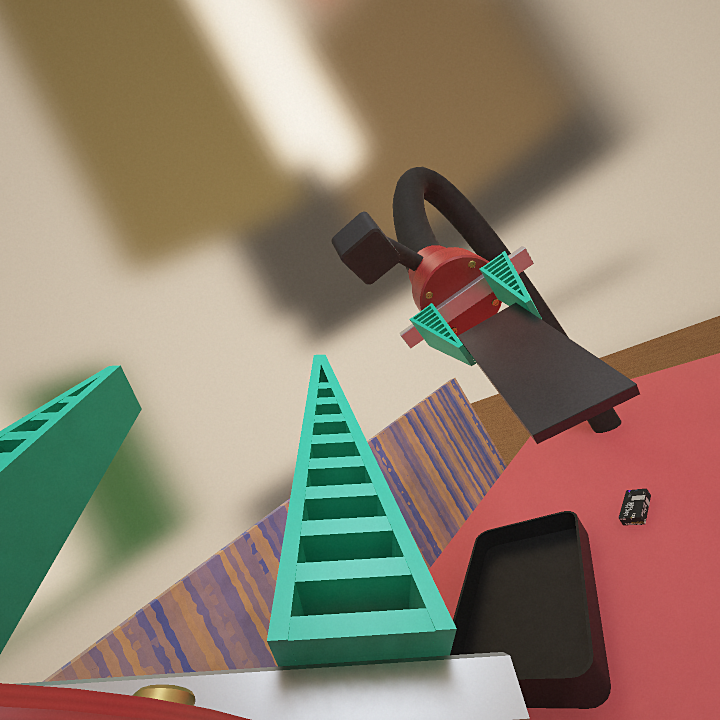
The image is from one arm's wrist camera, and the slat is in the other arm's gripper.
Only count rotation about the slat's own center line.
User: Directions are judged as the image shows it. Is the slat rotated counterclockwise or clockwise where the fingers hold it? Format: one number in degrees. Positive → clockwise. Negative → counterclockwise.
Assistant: 5

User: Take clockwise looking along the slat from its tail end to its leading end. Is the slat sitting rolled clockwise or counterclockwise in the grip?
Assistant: counterclockwise

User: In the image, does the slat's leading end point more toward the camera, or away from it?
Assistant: toward
